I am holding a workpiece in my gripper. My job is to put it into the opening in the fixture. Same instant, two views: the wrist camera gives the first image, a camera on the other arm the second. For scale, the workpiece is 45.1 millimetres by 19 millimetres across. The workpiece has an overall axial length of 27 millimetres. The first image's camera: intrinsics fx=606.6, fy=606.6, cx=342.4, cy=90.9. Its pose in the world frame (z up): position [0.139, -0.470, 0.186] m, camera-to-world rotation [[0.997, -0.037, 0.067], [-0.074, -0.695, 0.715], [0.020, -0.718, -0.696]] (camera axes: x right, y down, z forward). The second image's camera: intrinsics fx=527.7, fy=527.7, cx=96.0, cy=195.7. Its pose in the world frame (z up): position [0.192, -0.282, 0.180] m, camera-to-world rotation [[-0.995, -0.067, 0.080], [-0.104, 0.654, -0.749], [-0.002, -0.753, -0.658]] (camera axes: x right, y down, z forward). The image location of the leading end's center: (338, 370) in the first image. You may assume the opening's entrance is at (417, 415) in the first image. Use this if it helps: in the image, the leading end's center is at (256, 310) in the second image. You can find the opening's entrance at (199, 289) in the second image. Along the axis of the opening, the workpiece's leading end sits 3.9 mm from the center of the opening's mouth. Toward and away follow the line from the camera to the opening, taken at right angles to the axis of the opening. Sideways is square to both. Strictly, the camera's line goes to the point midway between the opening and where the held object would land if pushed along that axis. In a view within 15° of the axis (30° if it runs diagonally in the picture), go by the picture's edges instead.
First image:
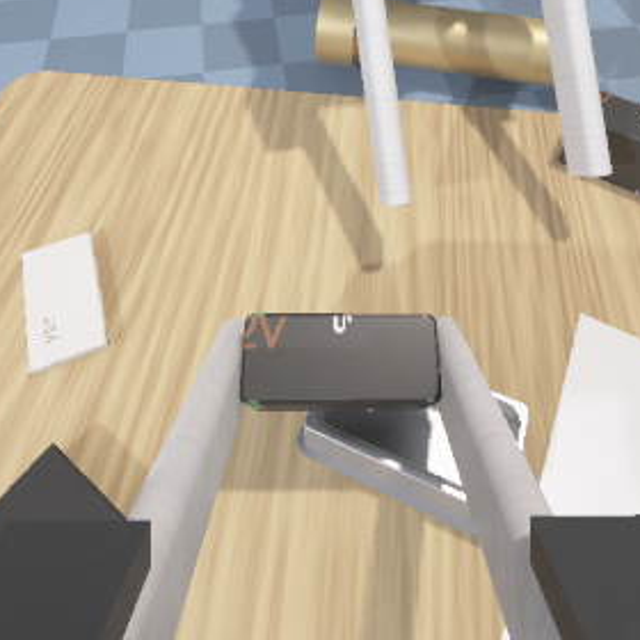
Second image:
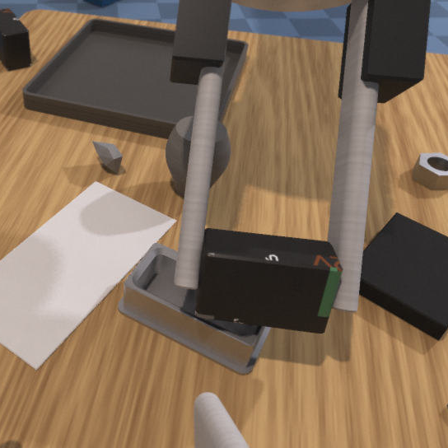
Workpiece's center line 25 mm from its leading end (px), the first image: (340, 358)
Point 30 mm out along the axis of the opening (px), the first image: (431, 369)
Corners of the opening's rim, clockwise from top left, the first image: (349, 344), (514, 413), (498, 499), (319, 417)
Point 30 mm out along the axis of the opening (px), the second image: (209, 235)
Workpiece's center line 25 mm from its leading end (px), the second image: (268, 252)
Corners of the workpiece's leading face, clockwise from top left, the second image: (196, 289), (312, 303), (322, 334), (196, 317)
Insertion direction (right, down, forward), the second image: [0.00, 0.75, 0.66]
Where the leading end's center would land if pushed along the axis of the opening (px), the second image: (254, 316)
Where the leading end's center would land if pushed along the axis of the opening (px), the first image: (338, 376)
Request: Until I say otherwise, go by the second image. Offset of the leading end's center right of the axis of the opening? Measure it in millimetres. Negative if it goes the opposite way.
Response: 22.1
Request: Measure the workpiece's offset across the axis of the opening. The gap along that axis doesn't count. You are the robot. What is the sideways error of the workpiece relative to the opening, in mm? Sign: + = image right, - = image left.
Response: +22.1 mm
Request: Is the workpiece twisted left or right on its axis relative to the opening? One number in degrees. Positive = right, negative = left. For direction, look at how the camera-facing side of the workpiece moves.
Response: 23
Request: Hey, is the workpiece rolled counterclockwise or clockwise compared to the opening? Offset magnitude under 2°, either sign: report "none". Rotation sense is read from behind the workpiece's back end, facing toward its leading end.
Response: Counterclockwise
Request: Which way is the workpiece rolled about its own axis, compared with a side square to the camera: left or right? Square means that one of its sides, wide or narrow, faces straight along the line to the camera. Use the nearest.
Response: Right
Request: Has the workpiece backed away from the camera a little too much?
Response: No
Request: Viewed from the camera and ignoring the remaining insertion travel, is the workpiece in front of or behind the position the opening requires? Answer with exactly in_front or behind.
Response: in_front
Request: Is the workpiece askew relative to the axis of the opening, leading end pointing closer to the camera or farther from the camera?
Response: Closer
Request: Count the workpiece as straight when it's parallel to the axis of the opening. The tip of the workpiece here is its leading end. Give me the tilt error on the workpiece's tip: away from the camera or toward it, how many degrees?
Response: Toward the camera, 15°
